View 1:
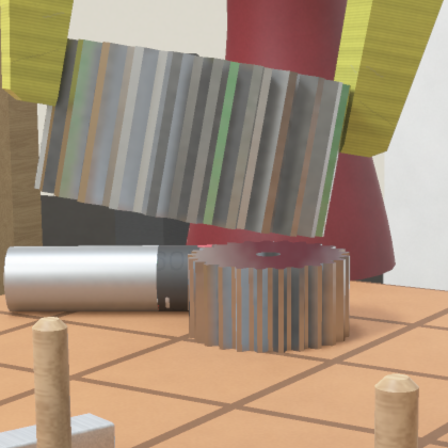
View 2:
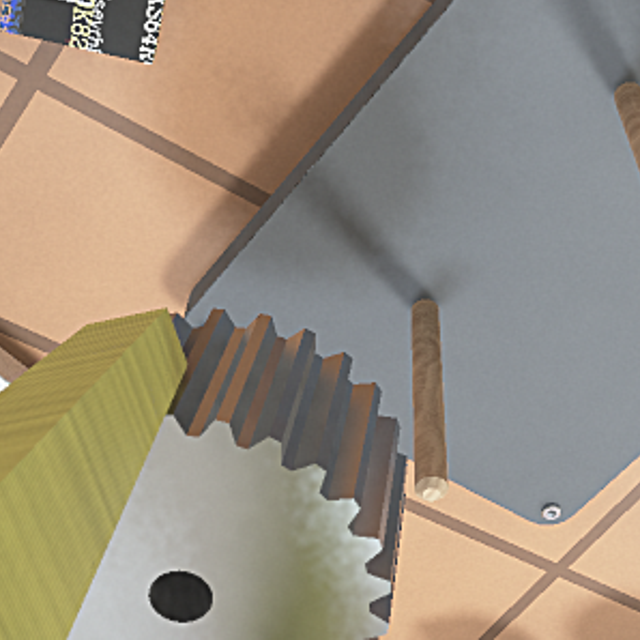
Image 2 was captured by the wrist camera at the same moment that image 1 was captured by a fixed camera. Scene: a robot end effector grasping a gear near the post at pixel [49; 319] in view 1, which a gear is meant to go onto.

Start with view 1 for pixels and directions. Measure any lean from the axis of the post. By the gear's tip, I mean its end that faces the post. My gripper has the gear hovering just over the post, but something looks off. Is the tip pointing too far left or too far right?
Too far left.

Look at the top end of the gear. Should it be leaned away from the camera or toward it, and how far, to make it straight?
Toward the camera, 4 degrees

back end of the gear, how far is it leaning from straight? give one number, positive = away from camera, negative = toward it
+4°

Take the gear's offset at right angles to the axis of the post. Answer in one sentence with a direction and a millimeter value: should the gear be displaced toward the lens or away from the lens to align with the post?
It should be displaced 26.2 mm toward the lens.

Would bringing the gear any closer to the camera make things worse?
No

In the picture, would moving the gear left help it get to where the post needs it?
Yes
